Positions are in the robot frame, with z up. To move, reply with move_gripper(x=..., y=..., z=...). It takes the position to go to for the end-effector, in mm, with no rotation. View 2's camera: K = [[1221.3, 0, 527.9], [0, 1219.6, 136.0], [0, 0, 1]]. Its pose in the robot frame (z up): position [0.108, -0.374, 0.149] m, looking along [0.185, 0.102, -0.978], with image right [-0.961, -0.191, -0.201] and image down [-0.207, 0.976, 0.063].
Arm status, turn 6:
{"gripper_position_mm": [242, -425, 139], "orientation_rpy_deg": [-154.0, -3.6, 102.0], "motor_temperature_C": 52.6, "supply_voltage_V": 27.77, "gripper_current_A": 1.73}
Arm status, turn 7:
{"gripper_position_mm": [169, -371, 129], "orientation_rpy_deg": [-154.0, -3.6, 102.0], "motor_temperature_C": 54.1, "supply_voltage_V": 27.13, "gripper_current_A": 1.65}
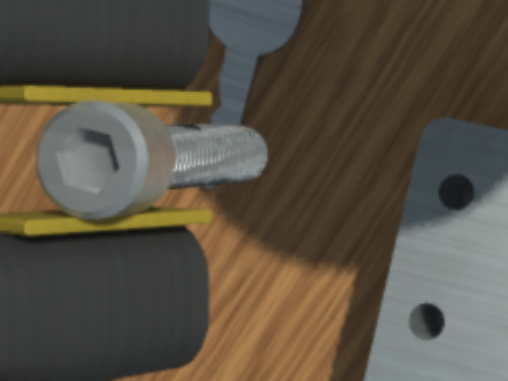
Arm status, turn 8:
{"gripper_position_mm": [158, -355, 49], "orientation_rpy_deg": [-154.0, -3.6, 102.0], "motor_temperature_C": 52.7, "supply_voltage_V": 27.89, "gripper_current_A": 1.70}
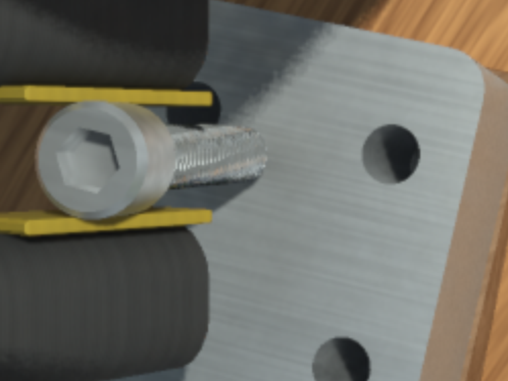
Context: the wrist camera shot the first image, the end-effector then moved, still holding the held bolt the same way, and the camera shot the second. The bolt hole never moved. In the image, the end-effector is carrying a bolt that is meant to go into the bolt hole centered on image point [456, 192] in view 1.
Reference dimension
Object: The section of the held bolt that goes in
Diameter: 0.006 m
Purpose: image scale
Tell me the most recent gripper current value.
1.70 A
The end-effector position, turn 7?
[169, -371, 129]
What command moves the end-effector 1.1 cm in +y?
move_gripper(x=158, y=-344, z=49)
